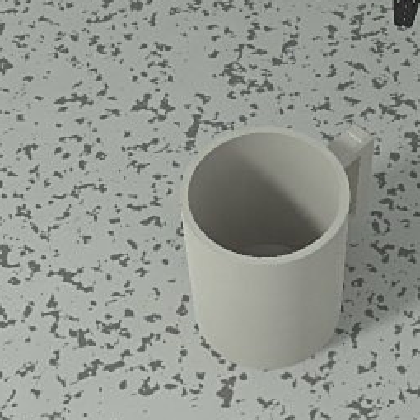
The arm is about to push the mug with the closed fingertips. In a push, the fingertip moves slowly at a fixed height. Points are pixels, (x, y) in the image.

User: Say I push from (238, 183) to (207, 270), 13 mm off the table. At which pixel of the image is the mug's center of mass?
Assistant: (276, 251)

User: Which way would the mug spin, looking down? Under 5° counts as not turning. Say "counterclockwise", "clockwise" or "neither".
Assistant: counterclockwise
